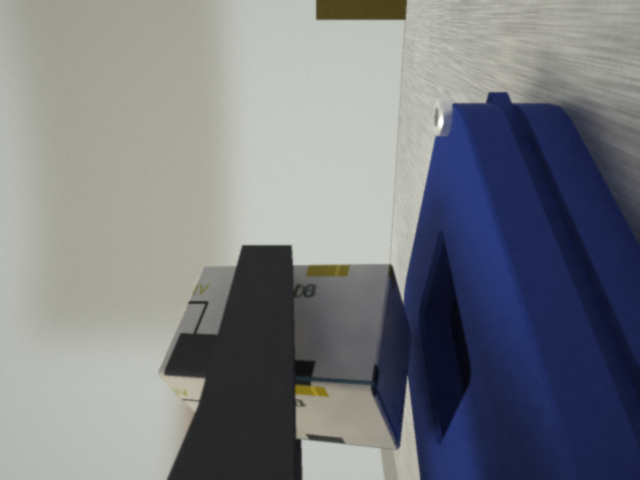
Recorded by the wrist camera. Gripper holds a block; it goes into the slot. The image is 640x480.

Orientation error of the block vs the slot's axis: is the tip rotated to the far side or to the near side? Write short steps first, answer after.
If it were straight, the block would be seen about 82° from end-on
It's seen about 101° from end-on
Its back end leans 101 - 82 = 19° to the far side, so its tip points to the near side
Answer: near side
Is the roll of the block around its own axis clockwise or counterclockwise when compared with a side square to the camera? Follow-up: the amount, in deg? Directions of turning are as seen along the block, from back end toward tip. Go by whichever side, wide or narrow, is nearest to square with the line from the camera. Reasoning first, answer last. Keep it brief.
Across its tip, its midline runs from (387,424) to (403,300)
Square to the camera, that would run from (394,430) to (397,288)
So it's rolled about 29° counterclockwise
Answer: counterclockwise, 29°
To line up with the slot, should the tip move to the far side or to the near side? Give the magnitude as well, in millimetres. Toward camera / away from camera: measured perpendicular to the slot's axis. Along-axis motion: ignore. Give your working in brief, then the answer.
Tip at (396,357), slot at (439,338)
Gap along the axis ≈ 6.9 mm
Pushed straight in, it lands at (432,357)
Its miss has a component of 7.7 px to the far side
Scale that way ≈ 1.19 px/mm
Offset = 7.7 / 1.19 = 6.5 mm
Answer: near side, 6.5 mm
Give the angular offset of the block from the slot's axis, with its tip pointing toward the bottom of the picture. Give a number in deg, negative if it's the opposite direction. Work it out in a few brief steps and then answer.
Tip at (396,357)
30 mm back along its center line: (253,350)
If it were straight, that would be at (237,357)
The difference has a component of 6.1 px toward the top of the picture
At about 5.16 px/mm, that's 6.1 / 5.16 = 1.2 mm
Its back end leans asin(1.2 / 30) = 2° that way, so its tip points toward the bottom of the picture
Answer: 2
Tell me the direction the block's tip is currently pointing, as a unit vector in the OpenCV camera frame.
[0.94, -0.03, -0.34]
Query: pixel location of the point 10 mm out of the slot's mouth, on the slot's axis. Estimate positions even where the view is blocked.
(383,338)
